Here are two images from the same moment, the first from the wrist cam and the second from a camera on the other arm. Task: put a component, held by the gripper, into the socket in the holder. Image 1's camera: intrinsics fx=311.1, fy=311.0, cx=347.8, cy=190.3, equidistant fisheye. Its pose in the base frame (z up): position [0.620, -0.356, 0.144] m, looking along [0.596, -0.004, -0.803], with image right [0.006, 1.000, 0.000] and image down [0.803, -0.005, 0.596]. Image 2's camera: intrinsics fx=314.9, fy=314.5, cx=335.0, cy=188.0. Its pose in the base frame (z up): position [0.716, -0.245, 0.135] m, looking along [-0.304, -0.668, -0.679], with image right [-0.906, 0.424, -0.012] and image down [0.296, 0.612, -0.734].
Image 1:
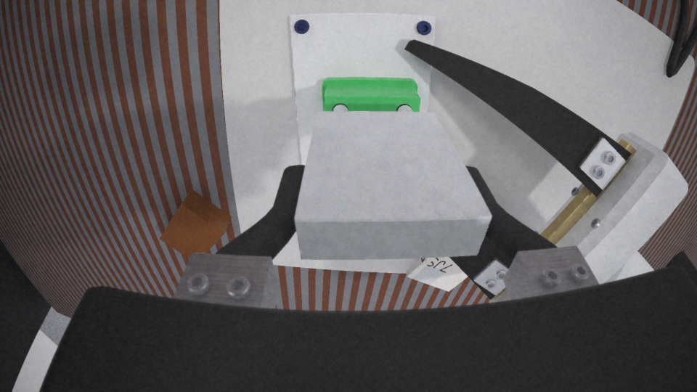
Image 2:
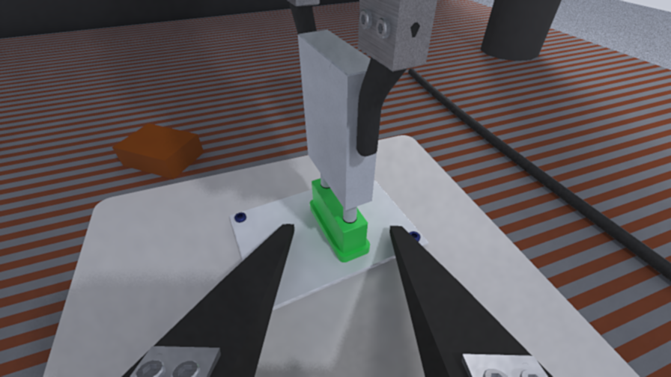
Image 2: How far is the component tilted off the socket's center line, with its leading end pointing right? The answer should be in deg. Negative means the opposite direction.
0
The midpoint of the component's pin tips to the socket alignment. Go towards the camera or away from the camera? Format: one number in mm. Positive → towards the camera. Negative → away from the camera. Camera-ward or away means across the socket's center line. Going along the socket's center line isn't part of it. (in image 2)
-0.1
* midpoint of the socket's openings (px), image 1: x=372, y=110
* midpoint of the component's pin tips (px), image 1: x=372, y=111
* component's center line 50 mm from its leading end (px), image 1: x=385, y=179
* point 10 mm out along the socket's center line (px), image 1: x=374, y=120
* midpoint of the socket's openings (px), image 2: x=337, y=200
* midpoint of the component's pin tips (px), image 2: x=337, y=200
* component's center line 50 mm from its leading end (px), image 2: x=336, y=110
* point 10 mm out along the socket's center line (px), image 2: x=337, y=185
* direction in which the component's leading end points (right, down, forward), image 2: [0.01, 0.73, 0.68]
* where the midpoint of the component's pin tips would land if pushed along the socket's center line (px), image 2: x=337, y=200
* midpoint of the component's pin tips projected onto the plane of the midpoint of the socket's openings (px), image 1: x=372, y=110
